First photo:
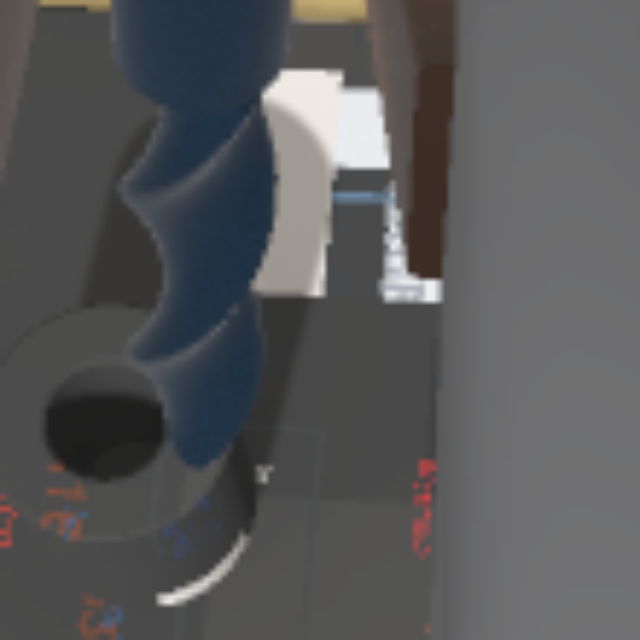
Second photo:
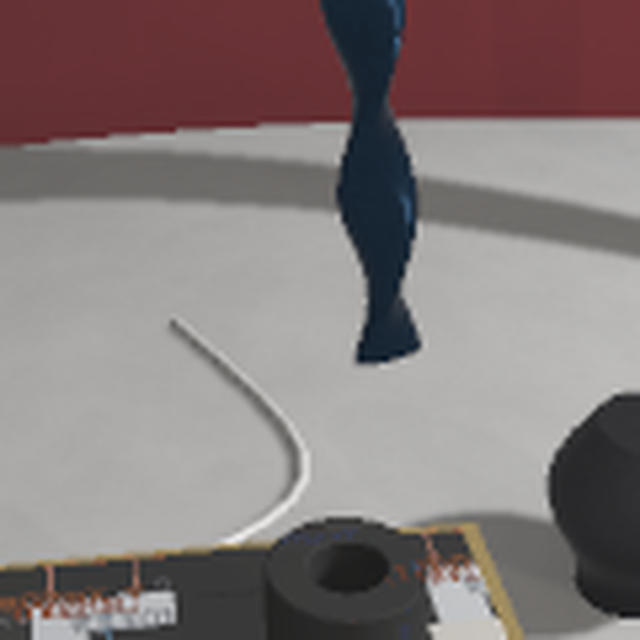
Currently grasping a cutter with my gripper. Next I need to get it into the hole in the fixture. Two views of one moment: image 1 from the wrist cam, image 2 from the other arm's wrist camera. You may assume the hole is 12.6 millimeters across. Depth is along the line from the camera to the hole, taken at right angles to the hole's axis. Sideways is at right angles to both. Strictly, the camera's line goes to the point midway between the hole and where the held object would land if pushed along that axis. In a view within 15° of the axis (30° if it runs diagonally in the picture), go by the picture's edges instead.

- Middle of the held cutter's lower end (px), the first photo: [192, 410]
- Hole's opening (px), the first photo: [105, 419]
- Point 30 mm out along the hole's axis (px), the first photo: [63, 321]
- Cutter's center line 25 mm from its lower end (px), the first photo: [195, 291]
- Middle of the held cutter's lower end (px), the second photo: [388, 354]
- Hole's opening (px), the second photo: [347, 565]
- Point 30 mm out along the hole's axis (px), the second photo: [353, 403]
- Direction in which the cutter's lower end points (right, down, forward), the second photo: [0.07, 0.82, 0.57]
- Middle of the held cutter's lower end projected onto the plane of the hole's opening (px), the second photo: [378, 513]
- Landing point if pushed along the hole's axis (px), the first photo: [222, 500]

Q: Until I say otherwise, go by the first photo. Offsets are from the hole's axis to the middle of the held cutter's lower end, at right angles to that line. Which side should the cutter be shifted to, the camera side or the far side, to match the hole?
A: The far side, 12.5 mm.

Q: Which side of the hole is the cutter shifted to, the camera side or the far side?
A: The camera side, 12.5 mm.

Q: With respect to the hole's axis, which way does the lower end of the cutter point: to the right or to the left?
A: Left

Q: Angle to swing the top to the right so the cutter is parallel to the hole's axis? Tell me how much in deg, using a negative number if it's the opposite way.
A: -7

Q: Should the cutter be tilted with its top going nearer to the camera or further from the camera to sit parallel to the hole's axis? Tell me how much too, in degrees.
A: 2 degrees nearer

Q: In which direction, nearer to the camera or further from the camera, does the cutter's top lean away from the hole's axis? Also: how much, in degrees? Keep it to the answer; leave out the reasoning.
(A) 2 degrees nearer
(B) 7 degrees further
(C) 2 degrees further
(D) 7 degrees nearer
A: C

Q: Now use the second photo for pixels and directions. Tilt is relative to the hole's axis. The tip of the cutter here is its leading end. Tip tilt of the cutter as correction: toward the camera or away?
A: As correction, the tip should be tilted 4° away from the camera.

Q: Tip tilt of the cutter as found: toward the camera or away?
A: As found, the tip is tilted 4° toward the camera.
